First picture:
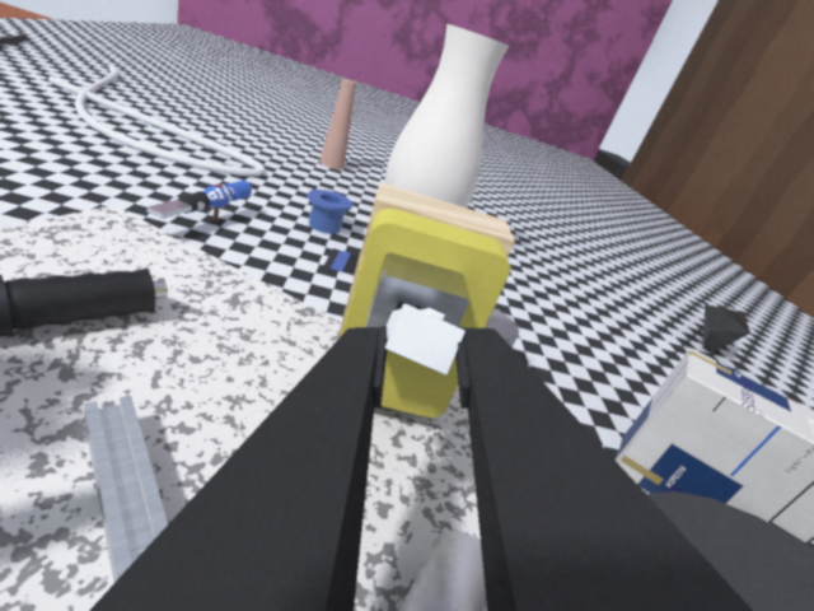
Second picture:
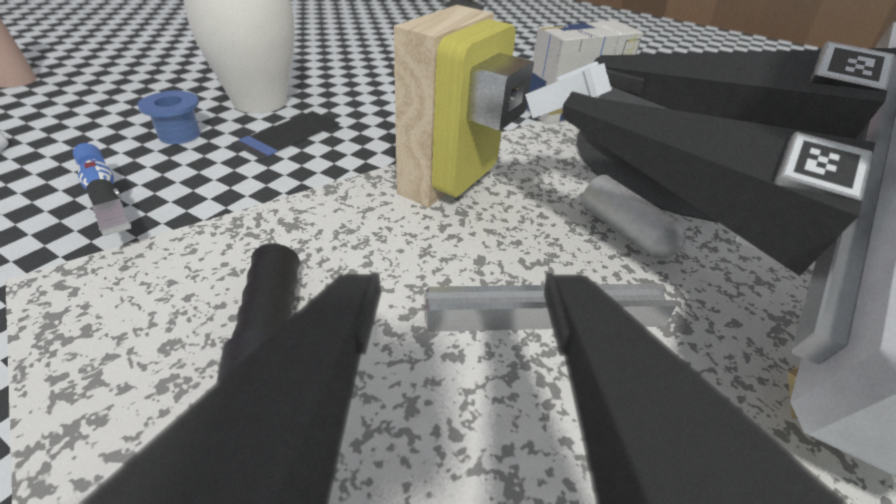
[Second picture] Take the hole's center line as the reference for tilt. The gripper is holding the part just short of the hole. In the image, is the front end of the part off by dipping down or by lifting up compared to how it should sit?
down
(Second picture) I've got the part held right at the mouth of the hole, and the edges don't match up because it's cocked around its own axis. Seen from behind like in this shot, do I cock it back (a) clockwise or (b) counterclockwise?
b
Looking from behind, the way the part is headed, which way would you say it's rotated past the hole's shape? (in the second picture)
Clockwise.
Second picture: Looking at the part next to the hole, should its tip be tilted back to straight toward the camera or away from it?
Its tip should be tilted back toward the camera.
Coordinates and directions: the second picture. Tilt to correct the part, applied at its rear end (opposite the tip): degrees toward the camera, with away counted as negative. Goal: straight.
-14.8°
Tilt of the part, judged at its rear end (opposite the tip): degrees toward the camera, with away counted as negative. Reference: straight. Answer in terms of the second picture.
14.8°
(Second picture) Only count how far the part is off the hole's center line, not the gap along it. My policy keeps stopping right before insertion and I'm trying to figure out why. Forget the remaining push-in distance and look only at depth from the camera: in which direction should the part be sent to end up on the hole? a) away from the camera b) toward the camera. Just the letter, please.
a
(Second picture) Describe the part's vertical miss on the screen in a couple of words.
Too far down
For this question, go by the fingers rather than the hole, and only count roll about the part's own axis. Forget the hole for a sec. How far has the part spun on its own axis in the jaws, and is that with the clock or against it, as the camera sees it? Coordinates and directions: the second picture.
23.5 degrees with the clock
